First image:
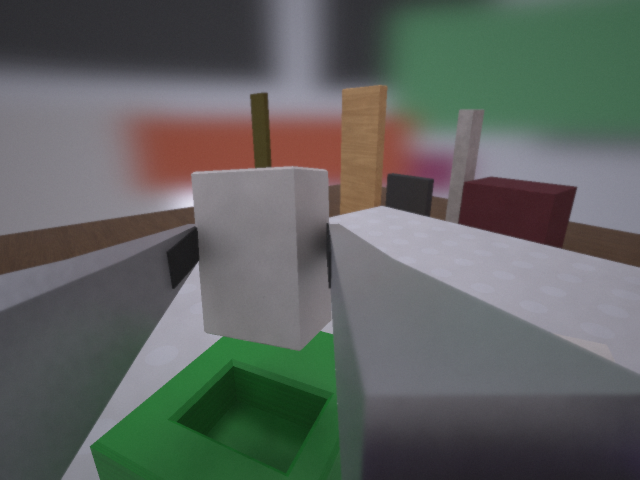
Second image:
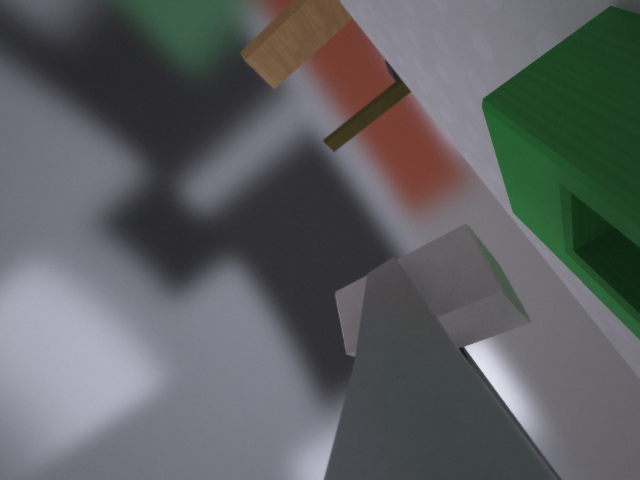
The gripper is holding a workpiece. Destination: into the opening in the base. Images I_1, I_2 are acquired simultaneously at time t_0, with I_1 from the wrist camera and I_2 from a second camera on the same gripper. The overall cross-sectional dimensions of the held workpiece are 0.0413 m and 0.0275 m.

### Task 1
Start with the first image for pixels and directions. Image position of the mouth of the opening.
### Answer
(254, 406)
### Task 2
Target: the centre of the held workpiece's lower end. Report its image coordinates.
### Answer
(269, 327)
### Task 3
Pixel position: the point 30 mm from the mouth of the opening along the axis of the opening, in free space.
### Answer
(248, 341)
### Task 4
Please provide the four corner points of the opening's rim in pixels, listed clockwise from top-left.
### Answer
(175, 417), (232, 362), (327, 395), (285, 468)
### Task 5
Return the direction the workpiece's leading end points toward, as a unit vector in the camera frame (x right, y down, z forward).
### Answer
[0.03, 0.99, 0.15]
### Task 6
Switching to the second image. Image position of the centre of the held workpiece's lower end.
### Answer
(501, 274)
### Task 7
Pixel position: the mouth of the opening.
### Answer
(605, 261)
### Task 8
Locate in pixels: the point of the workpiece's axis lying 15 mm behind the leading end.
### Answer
(463, 291)
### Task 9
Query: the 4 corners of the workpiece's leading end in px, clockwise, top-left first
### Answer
(468, 225), (499, 264), (530, 319), (503, 288)
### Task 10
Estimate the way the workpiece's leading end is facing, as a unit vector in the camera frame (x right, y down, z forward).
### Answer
[0.76, -0.48, -0.44]
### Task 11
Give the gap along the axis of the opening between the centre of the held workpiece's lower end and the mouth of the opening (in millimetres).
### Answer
27.7 mm
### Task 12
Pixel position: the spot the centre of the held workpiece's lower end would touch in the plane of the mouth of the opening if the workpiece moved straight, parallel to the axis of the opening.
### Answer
(574, 233)
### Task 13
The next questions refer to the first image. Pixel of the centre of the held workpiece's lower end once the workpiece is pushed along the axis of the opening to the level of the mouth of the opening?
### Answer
(273, 383)
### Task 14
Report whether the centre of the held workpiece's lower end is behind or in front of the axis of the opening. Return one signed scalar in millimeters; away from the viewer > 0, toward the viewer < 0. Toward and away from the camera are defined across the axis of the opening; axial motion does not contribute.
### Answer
10.2
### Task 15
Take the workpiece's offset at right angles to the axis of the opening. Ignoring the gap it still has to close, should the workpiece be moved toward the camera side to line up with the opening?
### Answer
Yes
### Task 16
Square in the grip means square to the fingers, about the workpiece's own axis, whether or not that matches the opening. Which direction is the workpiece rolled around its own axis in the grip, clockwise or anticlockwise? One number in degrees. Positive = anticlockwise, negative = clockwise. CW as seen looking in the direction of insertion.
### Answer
-24
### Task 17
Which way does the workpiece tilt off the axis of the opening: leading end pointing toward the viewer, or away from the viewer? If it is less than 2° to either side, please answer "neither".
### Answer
toward
